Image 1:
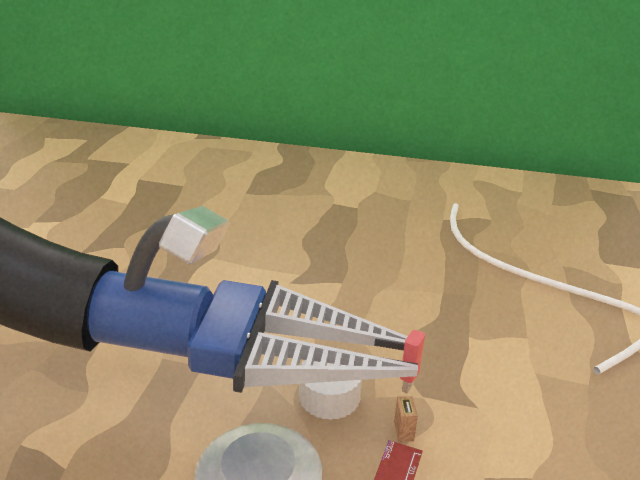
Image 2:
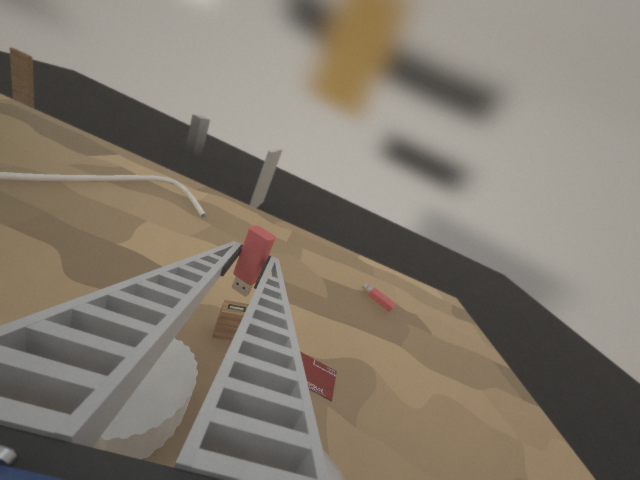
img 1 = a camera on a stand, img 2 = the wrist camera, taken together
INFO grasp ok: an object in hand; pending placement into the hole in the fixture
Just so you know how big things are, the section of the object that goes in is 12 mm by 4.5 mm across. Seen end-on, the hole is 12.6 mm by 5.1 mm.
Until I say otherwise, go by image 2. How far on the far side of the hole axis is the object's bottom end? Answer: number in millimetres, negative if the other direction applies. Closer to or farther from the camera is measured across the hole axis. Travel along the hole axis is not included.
-1.2

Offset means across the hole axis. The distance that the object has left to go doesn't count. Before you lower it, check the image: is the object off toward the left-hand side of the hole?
Yes

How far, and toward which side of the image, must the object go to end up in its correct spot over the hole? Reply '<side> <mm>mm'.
right 2.2mm

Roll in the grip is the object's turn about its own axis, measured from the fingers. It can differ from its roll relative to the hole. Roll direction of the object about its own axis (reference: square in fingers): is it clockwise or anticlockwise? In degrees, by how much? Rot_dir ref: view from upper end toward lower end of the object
Clockwise, 20°

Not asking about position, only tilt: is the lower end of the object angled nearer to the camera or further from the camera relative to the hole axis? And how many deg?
Nearer, 1°

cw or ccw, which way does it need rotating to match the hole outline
ccw

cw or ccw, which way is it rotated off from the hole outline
cw

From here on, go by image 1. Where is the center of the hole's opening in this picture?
(407, 406)

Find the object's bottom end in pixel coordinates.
(407, 387)

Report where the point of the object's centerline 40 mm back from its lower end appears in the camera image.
(414, 345)

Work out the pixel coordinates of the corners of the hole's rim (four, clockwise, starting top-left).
(402, 399), (409, 399), (412, 412), (405, 412)

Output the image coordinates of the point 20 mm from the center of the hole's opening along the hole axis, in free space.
(410, 386)

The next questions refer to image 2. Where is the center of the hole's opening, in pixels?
(237, 308)

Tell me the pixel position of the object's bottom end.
(240, 291)

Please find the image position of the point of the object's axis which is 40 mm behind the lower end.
(259, 241)

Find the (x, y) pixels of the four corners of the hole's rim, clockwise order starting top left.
(228, 303), (246, 307), (245, 312), (227, 309)

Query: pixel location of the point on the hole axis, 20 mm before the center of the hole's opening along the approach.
(245, 286)

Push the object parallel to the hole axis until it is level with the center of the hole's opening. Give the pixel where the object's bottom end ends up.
(233, 308)

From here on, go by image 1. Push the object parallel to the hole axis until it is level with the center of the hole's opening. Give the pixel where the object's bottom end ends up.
(405, 403)
